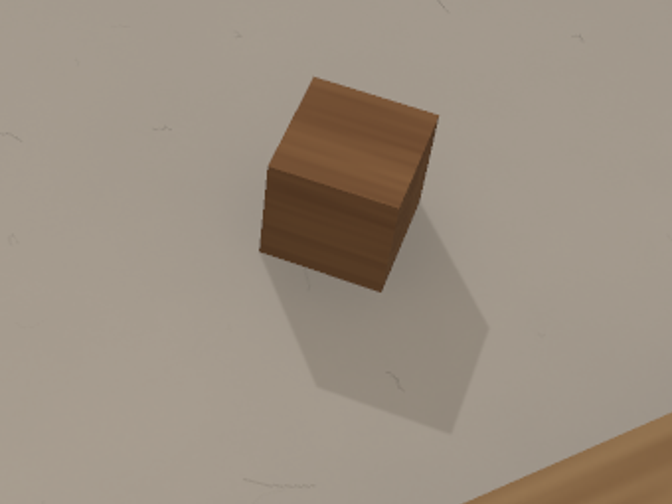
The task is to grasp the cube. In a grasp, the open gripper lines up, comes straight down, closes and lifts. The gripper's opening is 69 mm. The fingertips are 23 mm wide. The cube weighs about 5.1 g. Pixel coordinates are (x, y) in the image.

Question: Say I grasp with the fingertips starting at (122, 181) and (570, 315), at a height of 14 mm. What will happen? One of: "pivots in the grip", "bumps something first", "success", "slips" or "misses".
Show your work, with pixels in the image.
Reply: Way in: clear.
The fingers overlap it by 6 mm from their tips.
Width at the pads: 19 mm
Once gripped, the pads press on it head-on.
Weight: about 5.1 g
Center of mass: (347, 184), 8 mm horizontally from the middle of where it's gripped
The pads can hold that.
Answer: success
